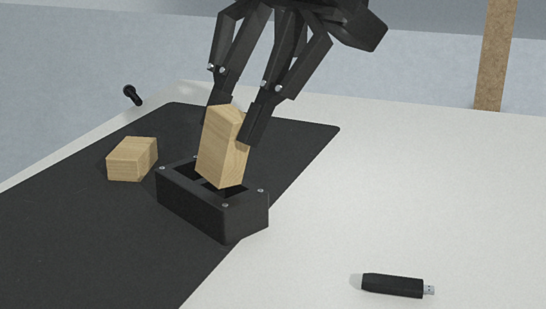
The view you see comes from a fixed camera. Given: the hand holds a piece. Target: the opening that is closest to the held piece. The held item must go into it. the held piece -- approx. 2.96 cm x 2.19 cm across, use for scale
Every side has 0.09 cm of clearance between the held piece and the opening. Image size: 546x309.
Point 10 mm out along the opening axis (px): [224, 175]
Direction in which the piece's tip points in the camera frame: [-0.23, 0.88, 0.41]
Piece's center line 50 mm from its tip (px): [230, 117]
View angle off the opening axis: 63°
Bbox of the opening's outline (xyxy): [199, 175, 249, 199]
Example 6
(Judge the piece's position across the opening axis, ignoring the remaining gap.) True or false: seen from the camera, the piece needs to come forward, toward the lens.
False
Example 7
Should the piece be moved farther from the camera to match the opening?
Yes
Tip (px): [217, 177]
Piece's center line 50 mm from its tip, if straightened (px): [215, 115]
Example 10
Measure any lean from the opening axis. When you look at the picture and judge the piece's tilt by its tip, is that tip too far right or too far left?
The tip is too far left.
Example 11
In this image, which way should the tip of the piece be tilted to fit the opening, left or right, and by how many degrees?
Right, 13 degrees
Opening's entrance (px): [224, 186]
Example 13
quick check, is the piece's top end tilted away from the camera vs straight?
no
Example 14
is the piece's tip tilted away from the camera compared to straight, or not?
yes
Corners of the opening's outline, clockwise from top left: [199, 184], [224, 175], [249, 189], [224, 199]
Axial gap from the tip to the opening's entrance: 9.9 mm
